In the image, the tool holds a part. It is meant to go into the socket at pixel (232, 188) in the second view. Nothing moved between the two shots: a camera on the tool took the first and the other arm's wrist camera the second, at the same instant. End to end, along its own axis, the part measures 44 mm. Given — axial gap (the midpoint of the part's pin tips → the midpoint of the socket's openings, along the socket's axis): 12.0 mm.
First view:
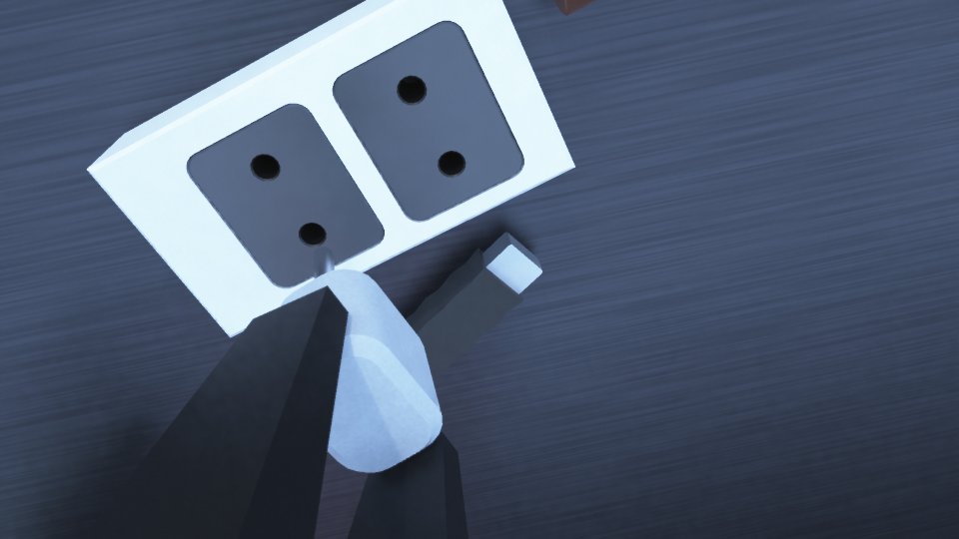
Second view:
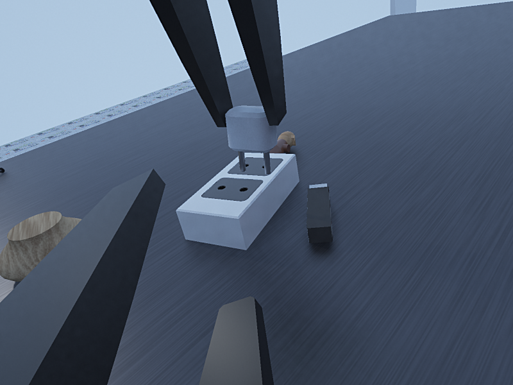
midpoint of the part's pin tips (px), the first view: (347, 284)
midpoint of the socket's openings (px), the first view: (289, 202)
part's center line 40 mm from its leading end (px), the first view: (362, 401)
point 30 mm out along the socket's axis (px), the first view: (270, 264)
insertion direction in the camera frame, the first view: [-0.11, -0.49, 0.87]
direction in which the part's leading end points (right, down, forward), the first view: [-0.22, -0.51, 0.83]
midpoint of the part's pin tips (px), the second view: (255, 172)
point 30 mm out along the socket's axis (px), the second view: (223, 150)
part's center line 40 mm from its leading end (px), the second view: (250, 115)
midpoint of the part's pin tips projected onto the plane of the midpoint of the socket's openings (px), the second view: (258, 187)
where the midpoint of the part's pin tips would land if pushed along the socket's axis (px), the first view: (349, 259)
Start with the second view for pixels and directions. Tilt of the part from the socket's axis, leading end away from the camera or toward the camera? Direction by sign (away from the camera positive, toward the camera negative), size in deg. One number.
-1
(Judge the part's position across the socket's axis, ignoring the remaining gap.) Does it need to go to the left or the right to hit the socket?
left
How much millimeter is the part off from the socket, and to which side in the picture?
18.3 mm to the right
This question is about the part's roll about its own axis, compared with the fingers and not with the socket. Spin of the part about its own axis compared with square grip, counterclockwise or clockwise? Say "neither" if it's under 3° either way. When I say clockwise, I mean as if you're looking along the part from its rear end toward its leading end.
neither
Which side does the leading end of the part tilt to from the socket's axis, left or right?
left
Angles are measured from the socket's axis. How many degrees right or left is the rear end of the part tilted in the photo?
6° right.
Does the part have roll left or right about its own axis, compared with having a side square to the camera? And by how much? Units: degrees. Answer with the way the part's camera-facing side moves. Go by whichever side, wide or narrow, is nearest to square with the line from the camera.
left, 27°
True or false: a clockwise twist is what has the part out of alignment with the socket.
False
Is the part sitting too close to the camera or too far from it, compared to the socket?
Too close
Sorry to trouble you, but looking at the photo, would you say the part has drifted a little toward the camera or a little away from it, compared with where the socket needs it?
toward
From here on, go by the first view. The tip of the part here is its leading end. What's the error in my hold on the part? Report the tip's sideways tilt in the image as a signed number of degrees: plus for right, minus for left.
-7°
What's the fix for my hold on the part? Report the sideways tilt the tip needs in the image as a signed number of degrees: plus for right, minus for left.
7°
